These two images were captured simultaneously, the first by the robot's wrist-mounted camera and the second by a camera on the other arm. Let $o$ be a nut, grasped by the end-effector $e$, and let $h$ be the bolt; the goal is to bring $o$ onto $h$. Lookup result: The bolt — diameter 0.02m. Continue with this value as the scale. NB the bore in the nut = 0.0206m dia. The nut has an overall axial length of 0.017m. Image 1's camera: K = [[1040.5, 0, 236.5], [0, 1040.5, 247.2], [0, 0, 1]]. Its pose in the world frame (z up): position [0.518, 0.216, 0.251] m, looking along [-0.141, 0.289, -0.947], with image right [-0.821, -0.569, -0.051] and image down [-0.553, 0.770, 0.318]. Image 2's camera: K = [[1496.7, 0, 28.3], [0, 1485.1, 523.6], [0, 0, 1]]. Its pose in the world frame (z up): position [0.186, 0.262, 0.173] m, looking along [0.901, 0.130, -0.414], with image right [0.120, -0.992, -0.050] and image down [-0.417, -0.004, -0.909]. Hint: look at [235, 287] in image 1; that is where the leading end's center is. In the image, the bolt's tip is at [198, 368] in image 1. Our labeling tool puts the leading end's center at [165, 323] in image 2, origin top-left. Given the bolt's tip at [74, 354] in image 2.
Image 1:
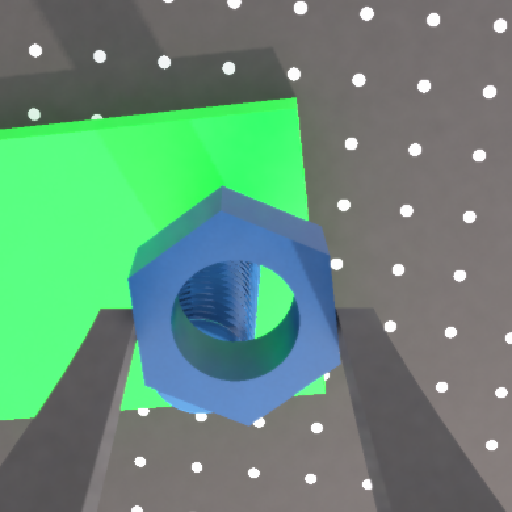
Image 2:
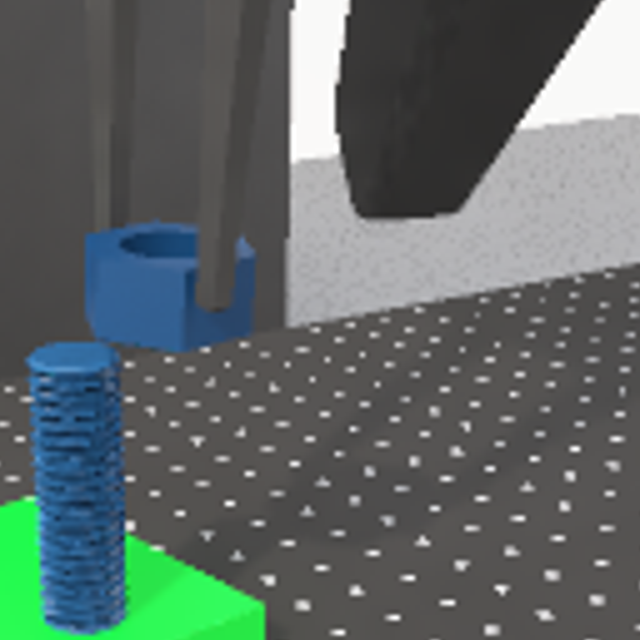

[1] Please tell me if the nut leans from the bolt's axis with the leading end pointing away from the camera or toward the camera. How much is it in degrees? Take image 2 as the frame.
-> away, 1.7°

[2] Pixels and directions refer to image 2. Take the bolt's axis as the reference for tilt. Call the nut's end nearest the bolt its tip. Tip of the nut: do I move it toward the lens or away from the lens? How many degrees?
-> Toward the lens, 1.7°

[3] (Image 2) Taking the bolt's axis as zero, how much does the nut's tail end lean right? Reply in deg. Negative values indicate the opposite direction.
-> 2.9

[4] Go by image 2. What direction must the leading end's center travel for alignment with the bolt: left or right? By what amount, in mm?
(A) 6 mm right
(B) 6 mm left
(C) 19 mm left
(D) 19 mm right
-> C

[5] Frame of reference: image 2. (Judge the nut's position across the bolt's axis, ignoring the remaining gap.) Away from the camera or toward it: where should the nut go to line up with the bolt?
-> Toward it
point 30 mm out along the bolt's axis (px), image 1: [182, 449]
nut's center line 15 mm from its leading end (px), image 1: [235, 317]
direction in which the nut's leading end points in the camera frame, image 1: [0.00, -0.29, 0.96]
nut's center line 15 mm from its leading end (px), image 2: [168, 254]
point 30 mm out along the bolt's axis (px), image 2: [68, 212]
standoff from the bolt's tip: 5 mm
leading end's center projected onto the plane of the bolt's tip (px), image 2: [166, 346]
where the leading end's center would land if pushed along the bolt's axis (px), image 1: [236, 277]
